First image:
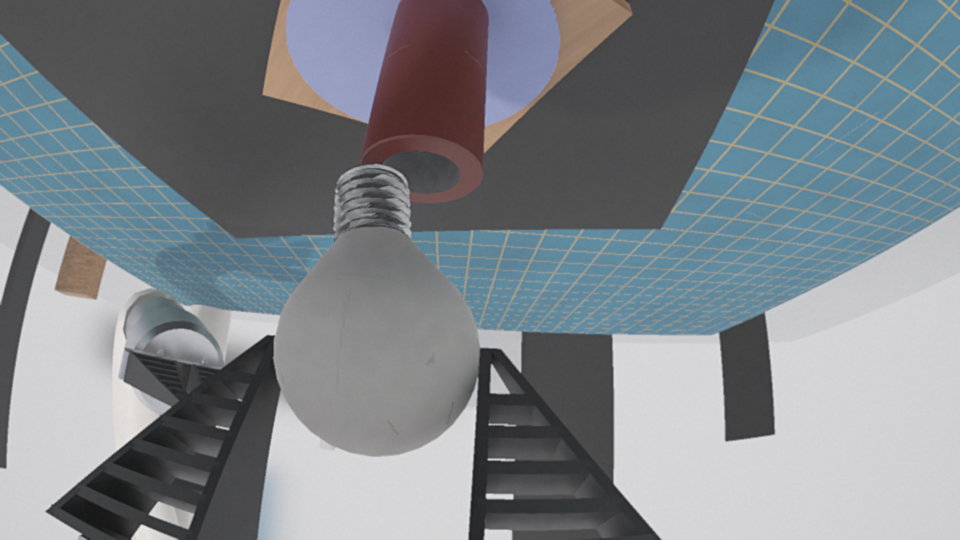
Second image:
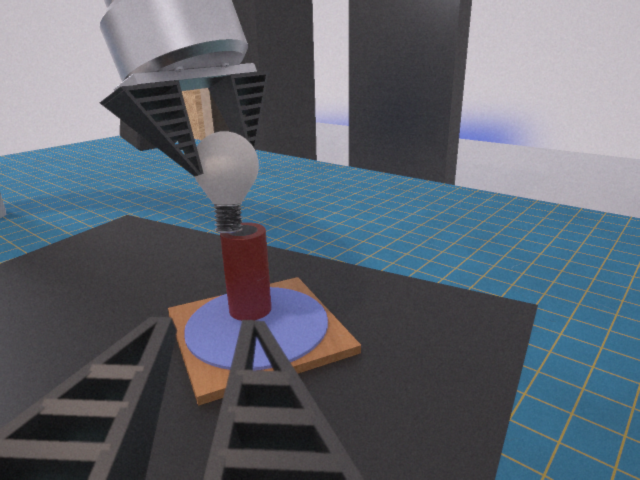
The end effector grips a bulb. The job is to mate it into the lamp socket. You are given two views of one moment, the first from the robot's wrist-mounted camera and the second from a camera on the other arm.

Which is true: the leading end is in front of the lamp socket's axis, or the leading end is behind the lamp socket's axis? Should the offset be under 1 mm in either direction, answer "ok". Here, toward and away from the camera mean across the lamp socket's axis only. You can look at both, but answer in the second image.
In front

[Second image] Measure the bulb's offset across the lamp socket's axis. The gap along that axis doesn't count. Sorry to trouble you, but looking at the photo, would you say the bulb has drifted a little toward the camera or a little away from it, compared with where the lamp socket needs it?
toward

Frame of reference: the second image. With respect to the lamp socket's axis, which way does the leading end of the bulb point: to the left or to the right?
Left

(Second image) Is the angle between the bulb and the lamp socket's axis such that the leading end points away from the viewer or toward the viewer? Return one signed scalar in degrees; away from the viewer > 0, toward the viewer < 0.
-11
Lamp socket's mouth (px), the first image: (420, 173)
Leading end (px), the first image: (372, 185)
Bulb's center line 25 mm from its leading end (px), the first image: (373, 284)
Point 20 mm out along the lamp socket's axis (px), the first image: (412, 254)
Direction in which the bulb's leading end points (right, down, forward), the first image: [-0.14, -0.89, 0.44]
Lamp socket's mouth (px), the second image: (242, 230)
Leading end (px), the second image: (229, 230)
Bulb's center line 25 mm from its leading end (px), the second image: (226, 189)
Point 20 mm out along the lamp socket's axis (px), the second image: (240, 200)
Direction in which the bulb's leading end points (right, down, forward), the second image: [0.01, 0.98, 0.21]
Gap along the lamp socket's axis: 3.5 mm
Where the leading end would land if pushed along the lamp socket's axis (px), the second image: (229, 235)
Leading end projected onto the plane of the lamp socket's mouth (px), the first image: (374, 172)

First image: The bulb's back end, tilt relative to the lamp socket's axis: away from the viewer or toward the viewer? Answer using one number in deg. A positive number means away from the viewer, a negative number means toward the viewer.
-8

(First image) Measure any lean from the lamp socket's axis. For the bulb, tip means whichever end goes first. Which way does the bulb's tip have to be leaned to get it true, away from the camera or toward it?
Toward
